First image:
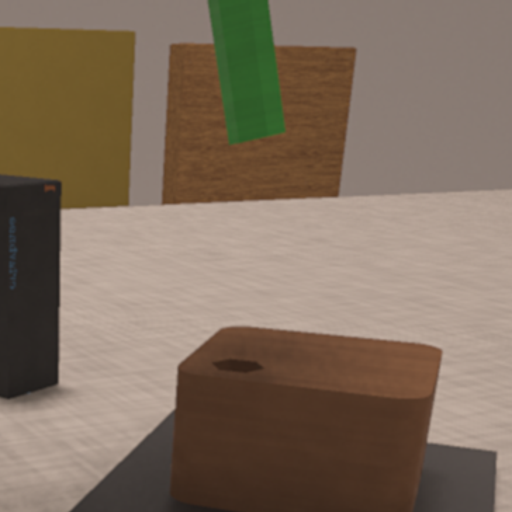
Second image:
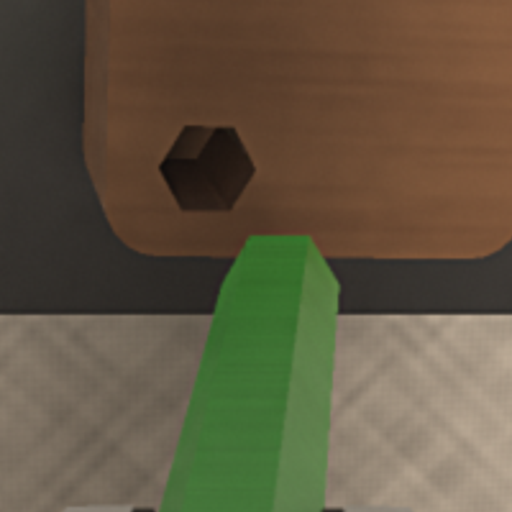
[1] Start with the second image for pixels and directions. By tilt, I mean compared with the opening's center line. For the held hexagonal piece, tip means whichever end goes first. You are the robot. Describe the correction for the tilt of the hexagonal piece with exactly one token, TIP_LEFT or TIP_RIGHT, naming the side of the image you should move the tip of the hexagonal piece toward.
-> TIP_LEFT
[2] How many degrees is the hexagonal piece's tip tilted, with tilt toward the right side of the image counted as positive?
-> 14°
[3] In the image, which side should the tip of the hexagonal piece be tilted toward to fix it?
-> Left
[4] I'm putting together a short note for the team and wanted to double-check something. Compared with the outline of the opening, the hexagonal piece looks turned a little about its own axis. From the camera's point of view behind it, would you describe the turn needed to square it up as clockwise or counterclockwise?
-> Clockwise
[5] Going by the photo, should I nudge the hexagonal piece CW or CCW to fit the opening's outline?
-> Nudge it 4° CW.
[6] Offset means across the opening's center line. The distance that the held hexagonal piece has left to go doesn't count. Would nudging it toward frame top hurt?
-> No
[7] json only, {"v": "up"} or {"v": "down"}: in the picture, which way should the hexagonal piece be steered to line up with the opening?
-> {"v": "up"}
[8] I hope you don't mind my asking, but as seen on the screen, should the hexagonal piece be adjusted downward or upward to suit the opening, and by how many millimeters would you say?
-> Upward, 0.7 mm
